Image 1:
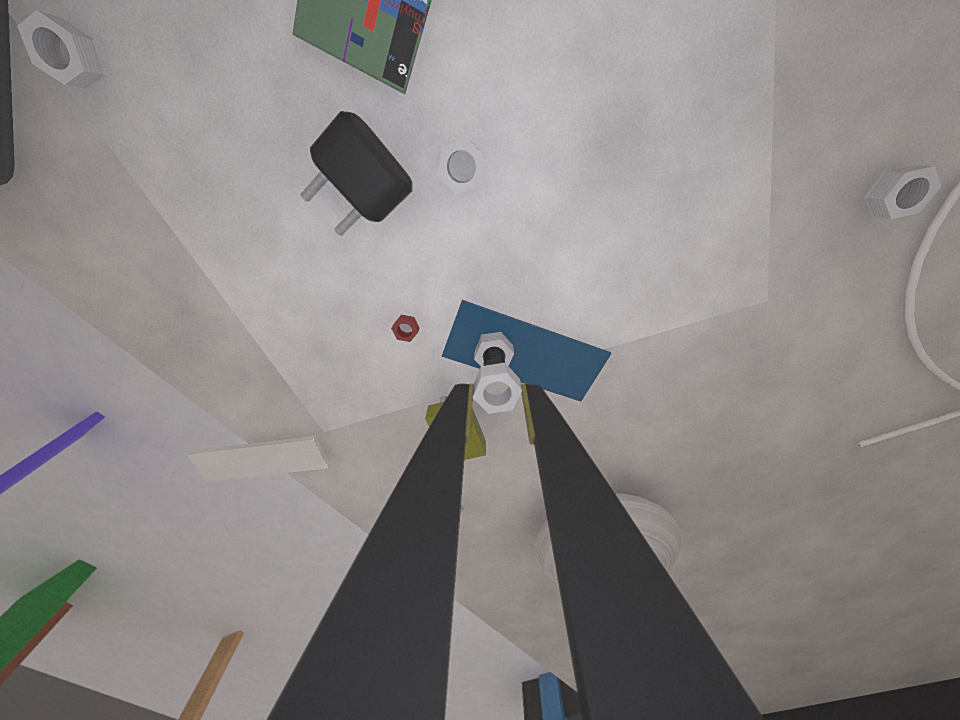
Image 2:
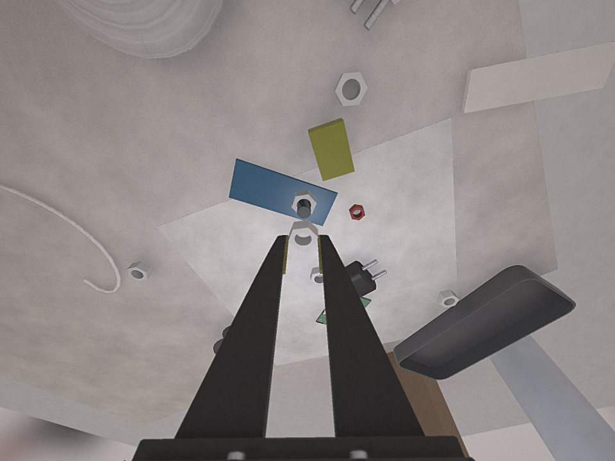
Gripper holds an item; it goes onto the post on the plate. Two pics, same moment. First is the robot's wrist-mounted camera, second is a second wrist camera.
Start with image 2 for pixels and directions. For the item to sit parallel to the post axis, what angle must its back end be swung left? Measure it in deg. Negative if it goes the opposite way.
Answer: -1.7
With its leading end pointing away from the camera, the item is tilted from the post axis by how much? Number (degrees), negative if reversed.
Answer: -3.8
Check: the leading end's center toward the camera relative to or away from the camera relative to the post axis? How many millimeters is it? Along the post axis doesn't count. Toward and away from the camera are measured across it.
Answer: Away, 5 mm
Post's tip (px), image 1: (494, 369)
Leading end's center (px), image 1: (496, 382)
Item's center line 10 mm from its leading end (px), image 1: (497, 393)
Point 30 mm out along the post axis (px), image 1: (495, 404)
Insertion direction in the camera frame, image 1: [0.01, -0.50, 0.87]
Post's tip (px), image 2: (303, 212)
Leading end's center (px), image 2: (303, 230)
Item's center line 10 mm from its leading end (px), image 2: (303, 238)
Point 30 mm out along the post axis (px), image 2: (303, 232)
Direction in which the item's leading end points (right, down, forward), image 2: [0.03, -0.60, 0.80]
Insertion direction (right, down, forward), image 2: [-0.01, -0.54, 0.84]
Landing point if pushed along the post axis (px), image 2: (303, 217)
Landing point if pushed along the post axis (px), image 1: (495, 360)
